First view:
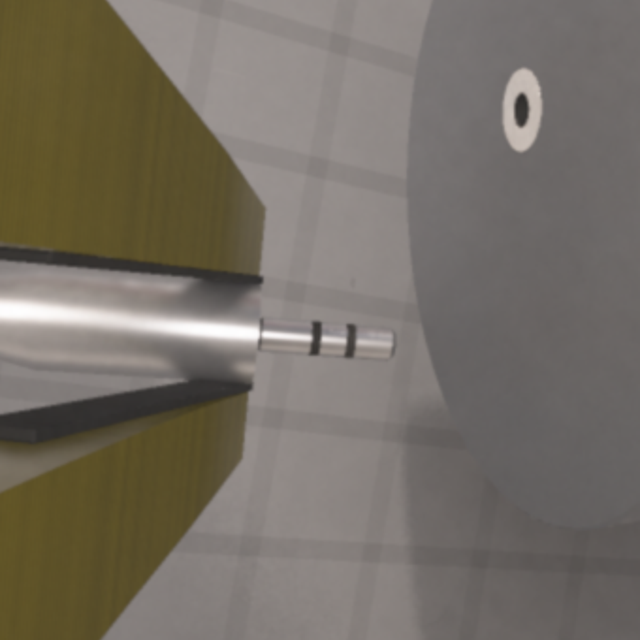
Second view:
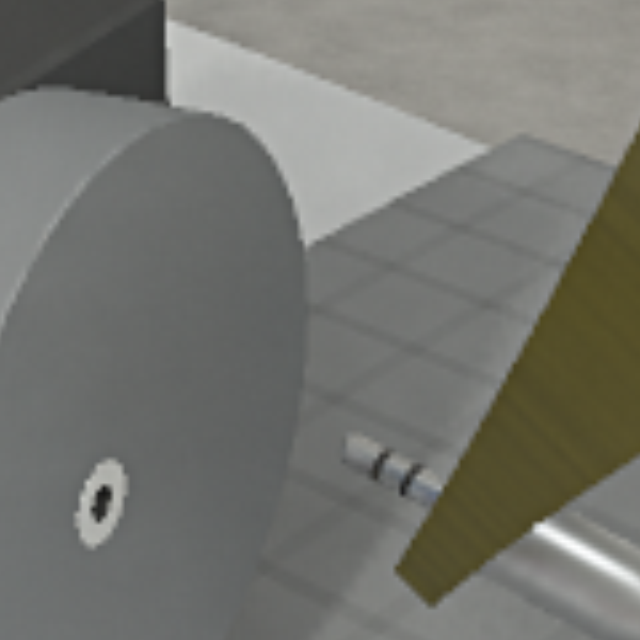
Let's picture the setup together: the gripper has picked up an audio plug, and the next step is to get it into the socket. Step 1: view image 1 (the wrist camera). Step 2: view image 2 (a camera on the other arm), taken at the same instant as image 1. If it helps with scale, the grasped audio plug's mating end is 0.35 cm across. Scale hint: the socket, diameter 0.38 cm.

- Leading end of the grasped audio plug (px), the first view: [393, 344]
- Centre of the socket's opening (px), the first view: [521, 110]
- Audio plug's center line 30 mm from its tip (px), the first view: [82, 320]
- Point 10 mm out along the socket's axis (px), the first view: [433, 107]
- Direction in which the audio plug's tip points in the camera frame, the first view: [0.95, 0.09, 0.29]
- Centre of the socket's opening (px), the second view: [101, 503]
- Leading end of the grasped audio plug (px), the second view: [346, 446]
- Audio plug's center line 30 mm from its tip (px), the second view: [599, 584]
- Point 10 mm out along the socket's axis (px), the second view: [193, 529]
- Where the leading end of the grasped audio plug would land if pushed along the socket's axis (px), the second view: [222, 413]
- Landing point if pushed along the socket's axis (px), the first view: [515, 334]

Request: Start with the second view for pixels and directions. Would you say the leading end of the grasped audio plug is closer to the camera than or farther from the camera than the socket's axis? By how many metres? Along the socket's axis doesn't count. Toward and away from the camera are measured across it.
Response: Farther, 0.021 m

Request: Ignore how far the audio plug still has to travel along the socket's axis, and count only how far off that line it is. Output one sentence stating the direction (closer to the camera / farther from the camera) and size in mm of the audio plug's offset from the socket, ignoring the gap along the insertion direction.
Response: The audio plug is 21 mm farther from the camera.

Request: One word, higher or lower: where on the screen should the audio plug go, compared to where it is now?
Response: lower

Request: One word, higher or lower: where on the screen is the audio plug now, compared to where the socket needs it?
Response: higher

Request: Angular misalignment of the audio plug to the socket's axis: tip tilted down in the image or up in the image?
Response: Up

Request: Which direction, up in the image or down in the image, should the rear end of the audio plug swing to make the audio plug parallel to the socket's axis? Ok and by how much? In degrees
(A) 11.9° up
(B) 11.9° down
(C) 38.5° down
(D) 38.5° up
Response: A

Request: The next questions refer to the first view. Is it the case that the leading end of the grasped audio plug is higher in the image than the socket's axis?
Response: No

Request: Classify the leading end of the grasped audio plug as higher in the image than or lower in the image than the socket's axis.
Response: Lower

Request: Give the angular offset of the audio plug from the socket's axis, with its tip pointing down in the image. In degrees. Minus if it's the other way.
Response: +8.1

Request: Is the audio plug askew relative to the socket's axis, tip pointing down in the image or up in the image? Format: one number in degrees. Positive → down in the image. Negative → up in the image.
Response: +8.1
